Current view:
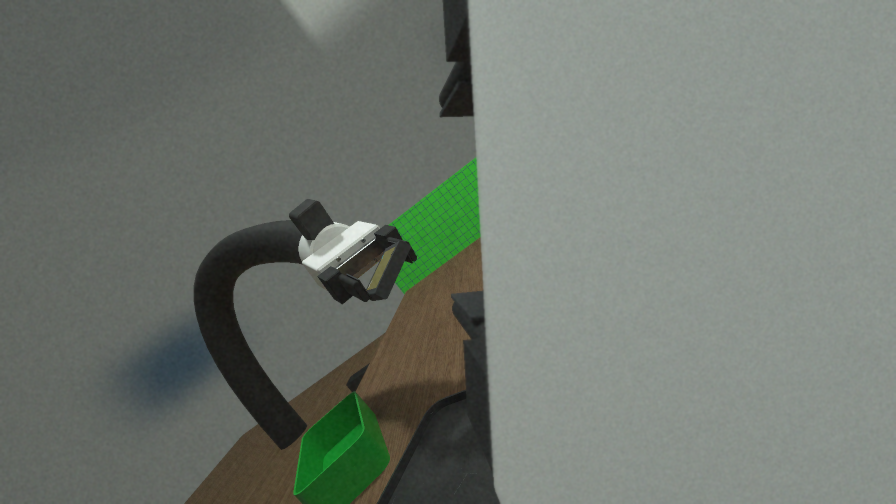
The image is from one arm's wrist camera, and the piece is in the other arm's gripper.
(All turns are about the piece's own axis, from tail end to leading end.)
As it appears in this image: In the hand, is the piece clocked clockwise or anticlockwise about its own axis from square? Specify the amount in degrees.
25° anticlockwise
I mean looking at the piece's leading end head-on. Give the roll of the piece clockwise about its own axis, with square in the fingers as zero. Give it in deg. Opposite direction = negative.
-25
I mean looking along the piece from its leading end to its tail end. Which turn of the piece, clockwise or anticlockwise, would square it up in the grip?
Clockwise
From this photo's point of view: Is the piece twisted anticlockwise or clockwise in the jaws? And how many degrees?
25° anticlockwise
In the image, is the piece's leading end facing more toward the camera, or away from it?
Toward
